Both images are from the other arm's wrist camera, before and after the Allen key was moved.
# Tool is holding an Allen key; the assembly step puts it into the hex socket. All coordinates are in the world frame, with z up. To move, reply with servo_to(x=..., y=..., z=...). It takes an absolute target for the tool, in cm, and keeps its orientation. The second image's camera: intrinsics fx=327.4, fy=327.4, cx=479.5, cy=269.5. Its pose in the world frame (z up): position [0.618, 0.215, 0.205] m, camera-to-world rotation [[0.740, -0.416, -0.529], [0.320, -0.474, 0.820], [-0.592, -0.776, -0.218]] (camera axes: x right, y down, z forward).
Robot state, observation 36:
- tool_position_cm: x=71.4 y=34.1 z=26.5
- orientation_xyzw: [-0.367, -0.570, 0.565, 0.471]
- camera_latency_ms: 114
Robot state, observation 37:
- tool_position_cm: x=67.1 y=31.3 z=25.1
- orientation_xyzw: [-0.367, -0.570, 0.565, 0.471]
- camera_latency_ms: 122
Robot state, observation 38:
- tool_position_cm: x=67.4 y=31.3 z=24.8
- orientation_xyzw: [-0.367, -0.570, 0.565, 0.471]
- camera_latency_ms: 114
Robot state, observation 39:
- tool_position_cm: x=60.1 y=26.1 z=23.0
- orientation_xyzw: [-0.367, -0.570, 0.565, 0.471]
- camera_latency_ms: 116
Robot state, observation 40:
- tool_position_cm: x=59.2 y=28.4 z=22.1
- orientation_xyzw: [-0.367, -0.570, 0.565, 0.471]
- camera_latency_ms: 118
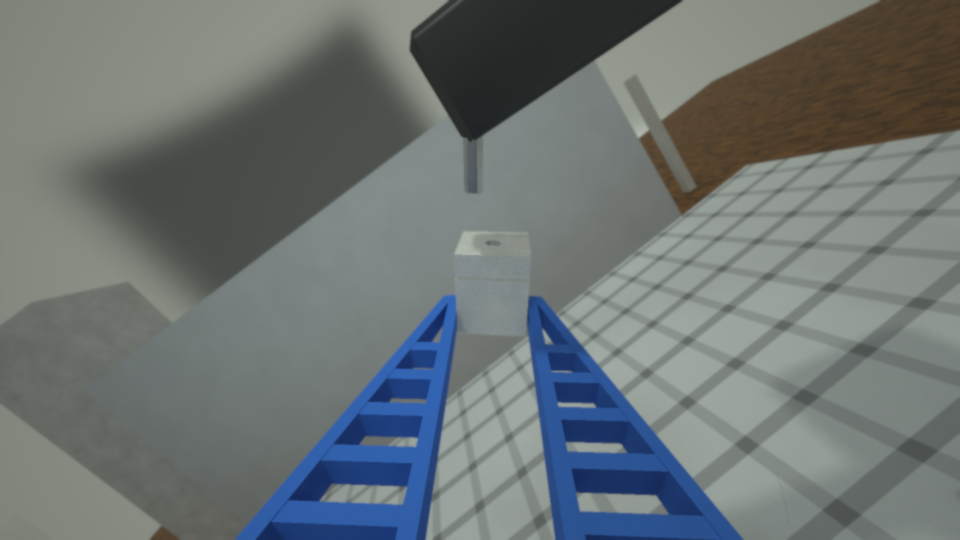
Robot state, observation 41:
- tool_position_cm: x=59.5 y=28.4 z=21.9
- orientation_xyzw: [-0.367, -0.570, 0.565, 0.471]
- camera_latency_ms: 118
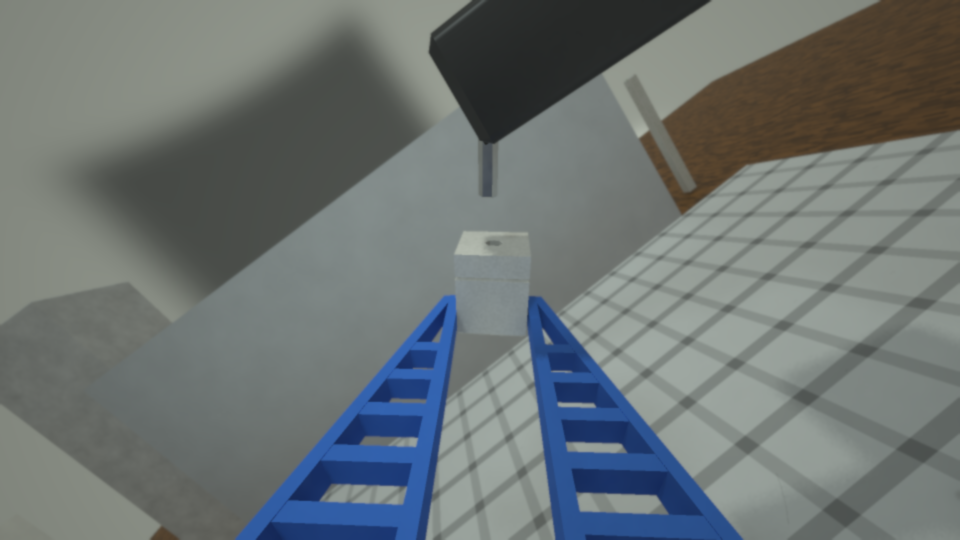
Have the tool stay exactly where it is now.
servo_to(x=59.5, y=28.4, z=21.9)

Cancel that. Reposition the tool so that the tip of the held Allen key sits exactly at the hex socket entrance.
servo_to(x=58.5, y=29.1, z=20.8)

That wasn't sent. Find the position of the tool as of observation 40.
x=59.2 y=28.4 z=22.1
